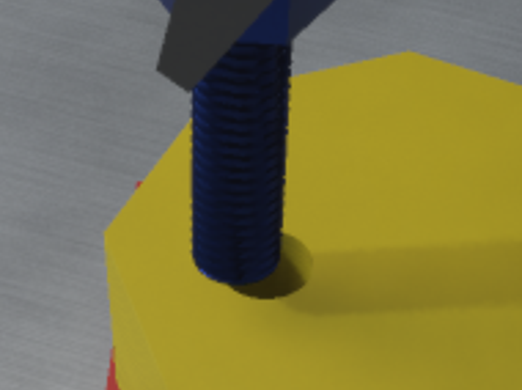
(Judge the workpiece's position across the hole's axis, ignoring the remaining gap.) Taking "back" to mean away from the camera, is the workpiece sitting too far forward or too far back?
too far forward
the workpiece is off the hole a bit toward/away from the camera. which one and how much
toward, 4 mm
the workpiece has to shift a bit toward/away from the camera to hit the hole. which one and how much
away, 4 mm
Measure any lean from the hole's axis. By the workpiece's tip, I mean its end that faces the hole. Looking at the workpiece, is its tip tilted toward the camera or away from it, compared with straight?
toward
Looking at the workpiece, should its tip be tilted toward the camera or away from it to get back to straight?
away
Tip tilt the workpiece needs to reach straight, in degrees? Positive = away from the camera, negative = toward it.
+2.0°
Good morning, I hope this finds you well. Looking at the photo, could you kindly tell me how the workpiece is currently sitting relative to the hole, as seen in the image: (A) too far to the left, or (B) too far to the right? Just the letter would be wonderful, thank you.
A
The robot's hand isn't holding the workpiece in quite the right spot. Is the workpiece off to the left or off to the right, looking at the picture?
It's off to the left.
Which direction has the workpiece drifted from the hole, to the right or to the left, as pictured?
It has drifted to the left.
